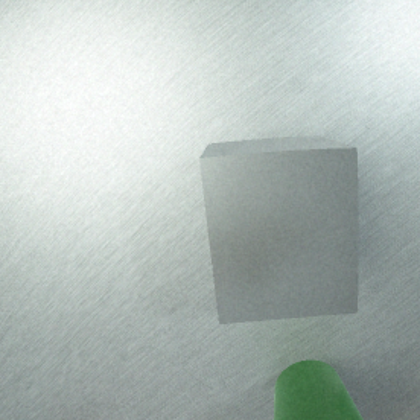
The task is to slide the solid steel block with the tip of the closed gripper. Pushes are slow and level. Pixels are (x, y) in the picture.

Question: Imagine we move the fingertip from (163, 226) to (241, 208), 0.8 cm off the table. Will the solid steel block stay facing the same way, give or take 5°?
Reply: Yes.
